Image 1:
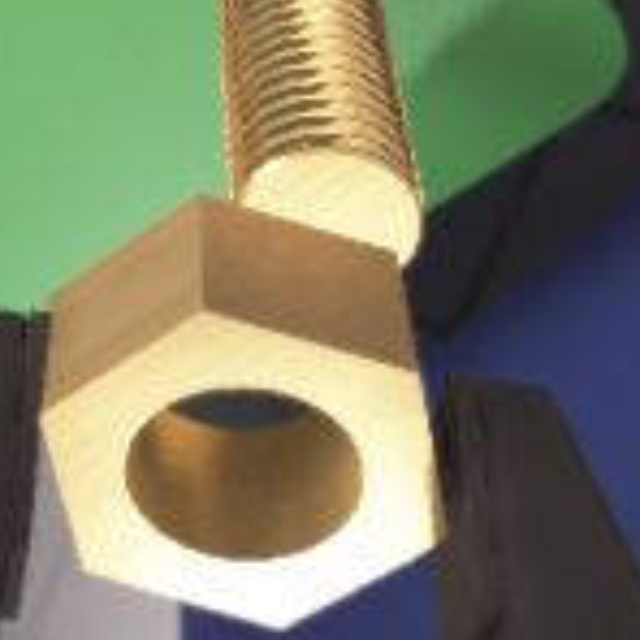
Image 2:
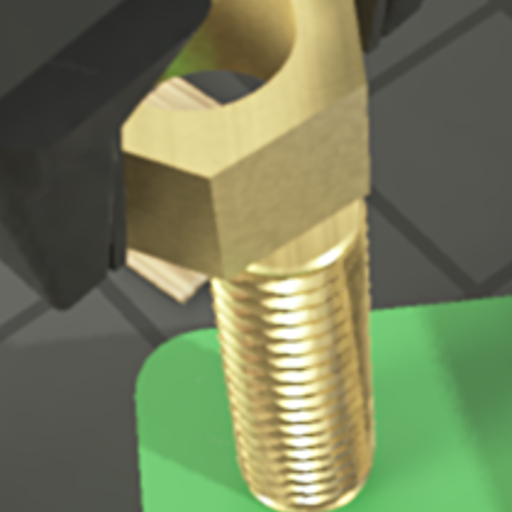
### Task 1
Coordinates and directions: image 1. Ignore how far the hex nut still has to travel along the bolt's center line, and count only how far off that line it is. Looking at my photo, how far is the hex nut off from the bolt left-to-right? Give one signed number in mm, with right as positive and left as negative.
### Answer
-8 mm
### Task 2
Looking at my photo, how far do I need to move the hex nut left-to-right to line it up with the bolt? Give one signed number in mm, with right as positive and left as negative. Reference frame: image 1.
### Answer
+8 mm
